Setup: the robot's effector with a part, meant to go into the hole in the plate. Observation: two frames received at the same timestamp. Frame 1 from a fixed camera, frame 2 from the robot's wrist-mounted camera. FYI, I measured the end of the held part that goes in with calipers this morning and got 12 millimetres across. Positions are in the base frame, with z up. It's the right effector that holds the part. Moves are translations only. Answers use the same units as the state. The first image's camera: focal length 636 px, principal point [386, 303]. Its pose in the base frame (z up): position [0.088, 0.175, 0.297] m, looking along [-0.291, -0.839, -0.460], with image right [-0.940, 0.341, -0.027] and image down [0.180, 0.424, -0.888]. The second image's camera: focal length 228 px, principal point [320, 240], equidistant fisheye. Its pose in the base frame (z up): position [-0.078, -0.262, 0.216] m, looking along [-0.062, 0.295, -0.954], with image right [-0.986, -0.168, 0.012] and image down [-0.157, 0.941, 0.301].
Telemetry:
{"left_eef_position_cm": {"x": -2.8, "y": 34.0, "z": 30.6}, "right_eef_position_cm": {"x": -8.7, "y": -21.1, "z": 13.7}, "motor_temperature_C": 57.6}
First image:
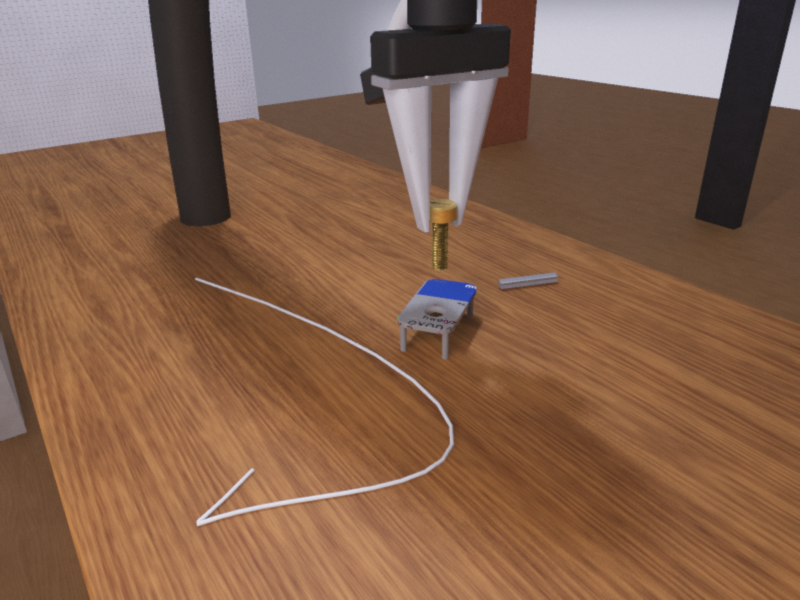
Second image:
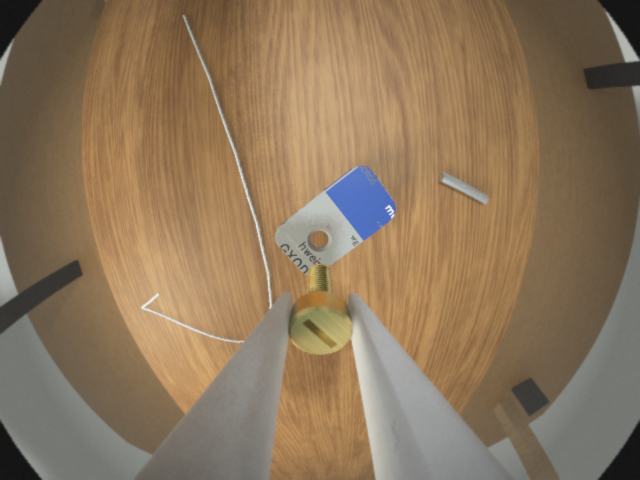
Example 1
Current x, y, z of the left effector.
{"x": -2.8, "y": 34.0, "z": 30.6}
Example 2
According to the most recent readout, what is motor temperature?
57.6 C
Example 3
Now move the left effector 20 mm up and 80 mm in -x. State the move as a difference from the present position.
{"x": -8.0, "y": 0.0, "z": 2.0}
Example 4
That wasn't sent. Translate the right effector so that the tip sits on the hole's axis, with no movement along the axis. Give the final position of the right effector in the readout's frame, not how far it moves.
{"x": -8.7, "y": -21.7, "z": 13.7}
